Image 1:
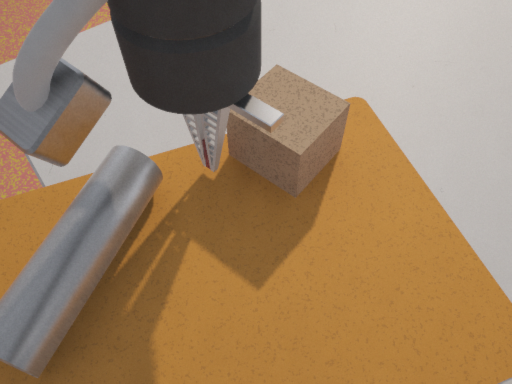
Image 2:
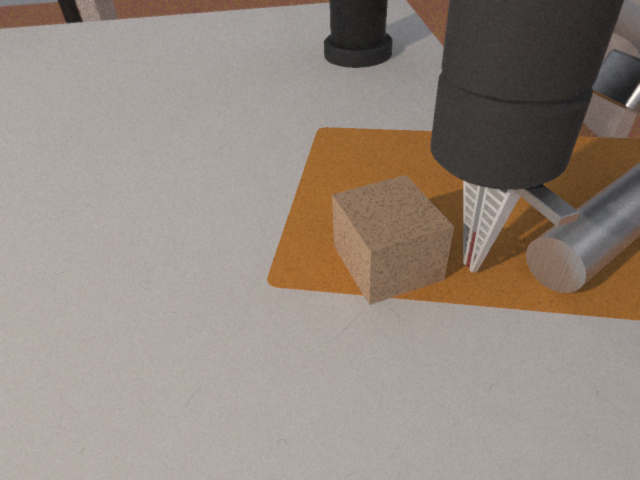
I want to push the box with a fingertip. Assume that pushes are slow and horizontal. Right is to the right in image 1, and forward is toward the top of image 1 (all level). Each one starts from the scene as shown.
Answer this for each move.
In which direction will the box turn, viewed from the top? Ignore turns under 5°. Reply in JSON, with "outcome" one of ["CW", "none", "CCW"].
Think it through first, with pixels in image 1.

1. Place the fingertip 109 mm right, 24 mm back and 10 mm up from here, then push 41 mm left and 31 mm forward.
Center of mass: (286, 130)
Path: (371, 185) to (306, 150)
The line of the push goes through the center of mass.
That leaves almost no lever to turn it.
Answer: {"outcome": "none"}

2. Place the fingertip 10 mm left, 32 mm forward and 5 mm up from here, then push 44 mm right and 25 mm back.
Center of mass: (286, 130)
Path: (198, 127) to (258, 153)
Looking along the push, its line passes 18 mm right of the center of mass.
Pushing on the right turns it counterclockwise.
Answer: {"outcome": "CCW"}

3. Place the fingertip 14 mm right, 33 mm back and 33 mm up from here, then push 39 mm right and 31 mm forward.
Center of mass: (286, 130)
Path: (225, 176) to (288, 137)
Looking along the push, its line passes 15 mm right of the center of mass.
Pushing on the right turns it counterclockwise.
Answer: {"outcome": "CCW"}

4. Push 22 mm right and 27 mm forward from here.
Center of mass: (286, 130)
Path: (210, 166) to (241, 137)
Looking along the push, its line passes 31 mm left of the center of mass.
Pushing on the left turns it clockwise.
Answer: {"outcome": "CW"}

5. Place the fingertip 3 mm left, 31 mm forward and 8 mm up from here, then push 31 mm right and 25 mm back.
Center of mass: (286, 130)
Path: (207, 125) to (249, 152)
Looking along the push, its line passes 25 mm right of the center of mass.
Pushing on the right turns it counterclockwise.
Answer: {"outcome": "CCW"}
